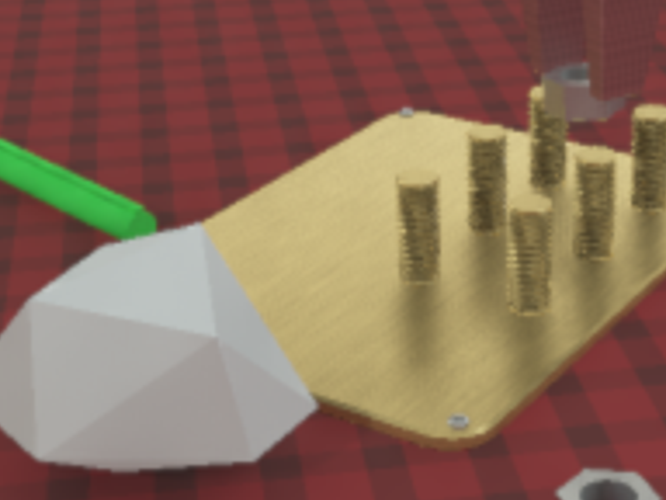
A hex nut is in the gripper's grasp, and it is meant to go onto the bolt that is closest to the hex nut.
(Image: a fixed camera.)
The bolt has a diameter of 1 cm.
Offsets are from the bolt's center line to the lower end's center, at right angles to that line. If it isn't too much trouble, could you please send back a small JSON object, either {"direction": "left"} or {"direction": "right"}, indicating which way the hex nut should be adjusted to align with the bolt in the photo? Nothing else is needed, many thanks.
{"direction": "right"}
